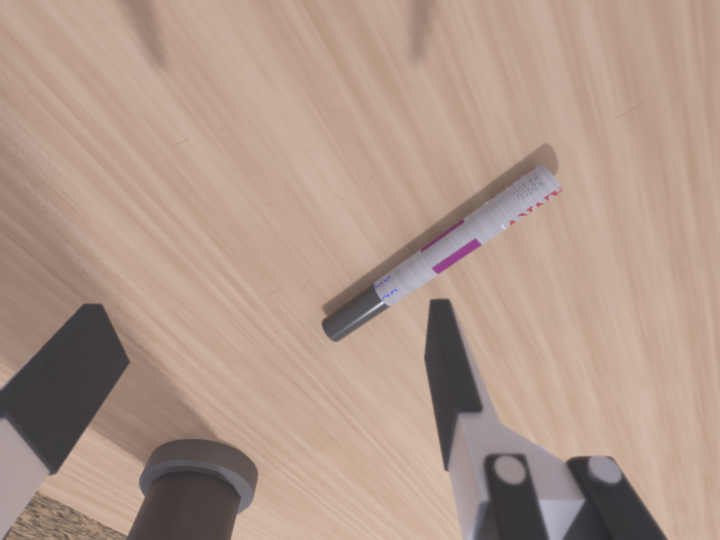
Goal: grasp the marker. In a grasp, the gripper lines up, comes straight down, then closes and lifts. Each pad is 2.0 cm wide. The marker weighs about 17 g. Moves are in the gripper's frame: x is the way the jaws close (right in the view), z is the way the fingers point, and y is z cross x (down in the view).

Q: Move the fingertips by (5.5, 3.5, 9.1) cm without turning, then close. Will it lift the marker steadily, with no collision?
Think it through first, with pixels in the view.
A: Open fingertips: (335, 262) and (501, 260)
Their height above the table: 0.7 cm
Way in: clear.
The fingers overlap it by 0.9 cm from their tips.
Width at the pads: 4.4 cm
Once gripped, the pads press on it head-on.
Weight: about 17 g
Center of mass: (427, 263), 0.1 cm horizontally from the middle of where it's gripped
The pads can hold that.
Answer: Yes
